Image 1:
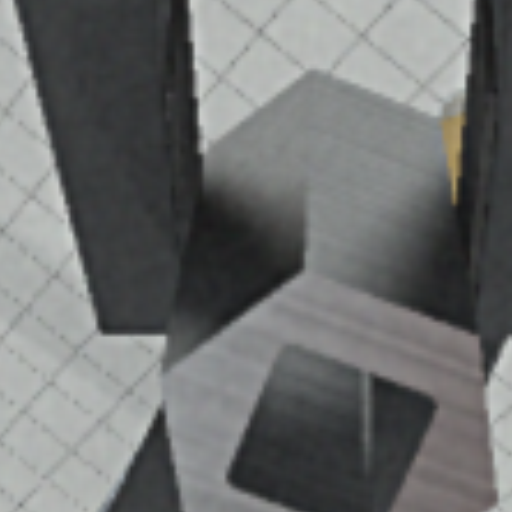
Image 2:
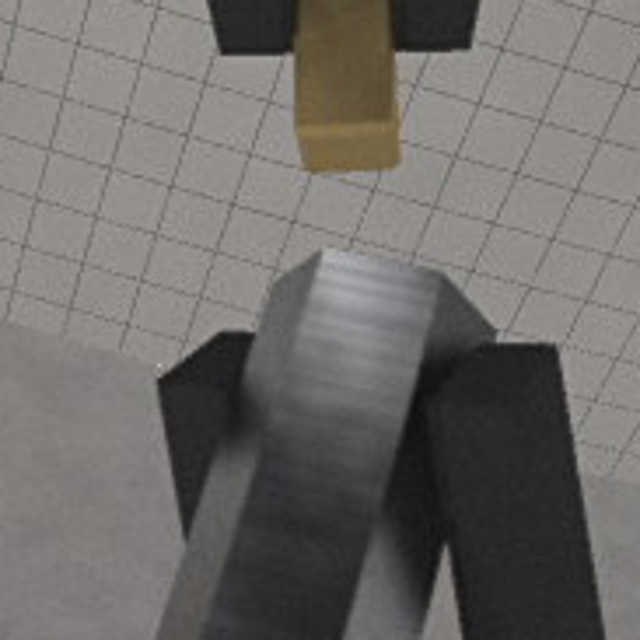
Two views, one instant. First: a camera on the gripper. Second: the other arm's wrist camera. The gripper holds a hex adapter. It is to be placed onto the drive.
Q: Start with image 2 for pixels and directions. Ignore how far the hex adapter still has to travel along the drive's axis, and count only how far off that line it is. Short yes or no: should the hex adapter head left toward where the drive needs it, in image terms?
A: Yes
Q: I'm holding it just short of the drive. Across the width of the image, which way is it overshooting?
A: To the right.
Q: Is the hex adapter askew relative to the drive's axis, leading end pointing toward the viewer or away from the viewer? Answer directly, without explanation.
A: Away
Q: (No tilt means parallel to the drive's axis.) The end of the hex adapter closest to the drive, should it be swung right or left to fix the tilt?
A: It should be swung left.
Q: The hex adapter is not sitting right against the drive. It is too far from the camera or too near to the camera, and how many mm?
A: Too far from the camera, by 2.9 mm.
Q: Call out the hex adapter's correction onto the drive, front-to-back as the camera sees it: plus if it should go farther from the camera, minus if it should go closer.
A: -2.9 mm
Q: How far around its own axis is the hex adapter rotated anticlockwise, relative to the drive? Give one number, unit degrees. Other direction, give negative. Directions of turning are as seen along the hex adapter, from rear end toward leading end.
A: -2
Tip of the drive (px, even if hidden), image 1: [383, 226]
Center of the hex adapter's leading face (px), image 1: [331, 197]
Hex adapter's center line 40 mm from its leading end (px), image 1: [331, 404]
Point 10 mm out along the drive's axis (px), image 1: [361, 240]
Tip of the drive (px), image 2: [348, 154]
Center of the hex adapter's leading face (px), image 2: [385, 304]
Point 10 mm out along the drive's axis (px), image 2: [351, 251]
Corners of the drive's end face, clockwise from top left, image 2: [302, 137], [388, 133], [392, 170], [311, 174]
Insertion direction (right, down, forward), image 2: [-0.03, -0.83, 0.56]
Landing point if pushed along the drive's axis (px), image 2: [380, 166]
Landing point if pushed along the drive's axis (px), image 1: [366, 180]
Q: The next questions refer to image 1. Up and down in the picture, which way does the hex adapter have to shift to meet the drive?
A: Down
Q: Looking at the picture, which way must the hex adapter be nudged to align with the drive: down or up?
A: Down
